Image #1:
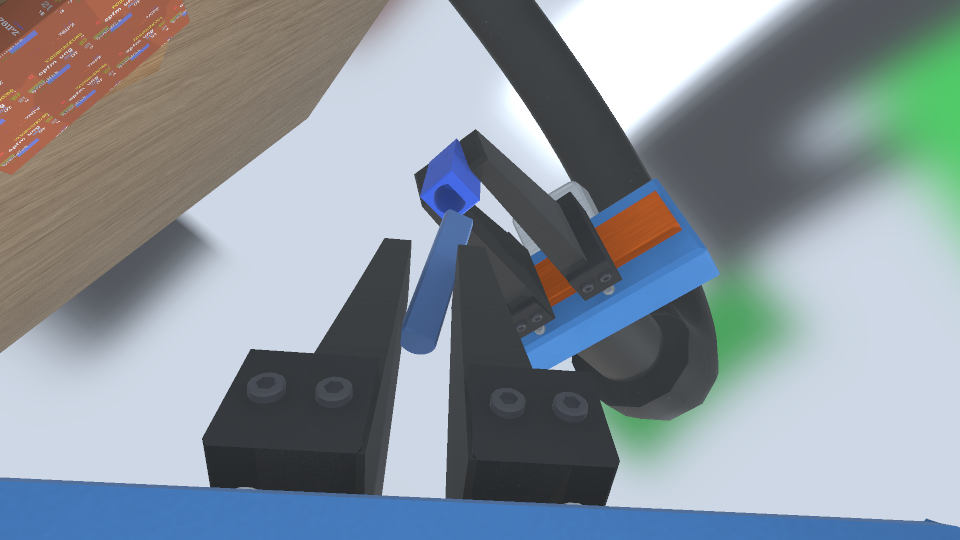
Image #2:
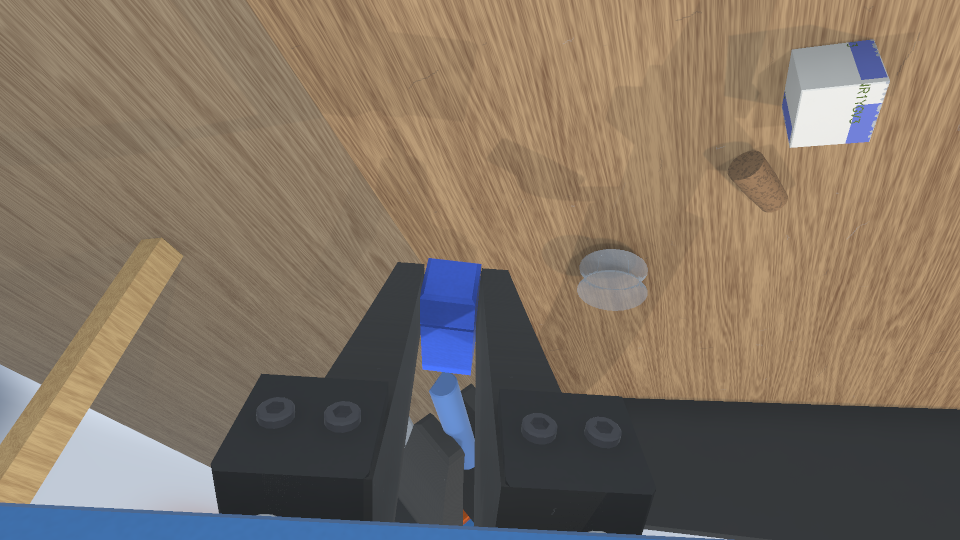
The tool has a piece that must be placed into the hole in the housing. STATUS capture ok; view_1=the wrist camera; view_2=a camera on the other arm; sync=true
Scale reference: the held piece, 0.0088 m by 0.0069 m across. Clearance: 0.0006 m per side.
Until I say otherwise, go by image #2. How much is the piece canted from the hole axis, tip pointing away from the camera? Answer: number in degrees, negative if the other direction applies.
1

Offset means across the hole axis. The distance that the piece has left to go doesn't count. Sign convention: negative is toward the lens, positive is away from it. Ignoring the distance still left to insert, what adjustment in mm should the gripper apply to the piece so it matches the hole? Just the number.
2.9

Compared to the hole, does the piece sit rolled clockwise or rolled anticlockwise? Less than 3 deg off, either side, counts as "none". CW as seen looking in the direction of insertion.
anticlockwise

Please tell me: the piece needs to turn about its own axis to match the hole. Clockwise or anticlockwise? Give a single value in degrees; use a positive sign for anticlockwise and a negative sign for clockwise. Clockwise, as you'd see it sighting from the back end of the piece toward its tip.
-24

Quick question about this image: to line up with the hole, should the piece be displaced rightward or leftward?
It should be displaced rightward.

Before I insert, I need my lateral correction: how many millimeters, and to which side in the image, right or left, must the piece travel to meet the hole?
2.0 mm, right

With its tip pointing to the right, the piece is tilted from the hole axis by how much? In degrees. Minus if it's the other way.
-10
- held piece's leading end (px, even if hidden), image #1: (458, 219)
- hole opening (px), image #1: (449, 199)
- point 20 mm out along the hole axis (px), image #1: (444, 228)
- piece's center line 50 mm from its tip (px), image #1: (416, 341)
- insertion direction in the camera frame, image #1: [0.02, -0.52, 0.86]
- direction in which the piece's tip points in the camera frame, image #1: [0.15, -0.61, 0.78]
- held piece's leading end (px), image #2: (442, 383)
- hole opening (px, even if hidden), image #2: (449, 353)
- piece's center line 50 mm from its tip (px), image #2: (467, 458)
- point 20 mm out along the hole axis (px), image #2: (449, 389)
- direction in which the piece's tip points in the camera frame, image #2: [-0.13, -0.68, -0.73]
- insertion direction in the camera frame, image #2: [0.05, -0.67, -0.74]
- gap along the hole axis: 0.0117 m
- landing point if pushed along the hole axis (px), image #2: (442, 361)
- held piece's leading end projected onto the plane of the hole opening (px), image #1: (460, 203)
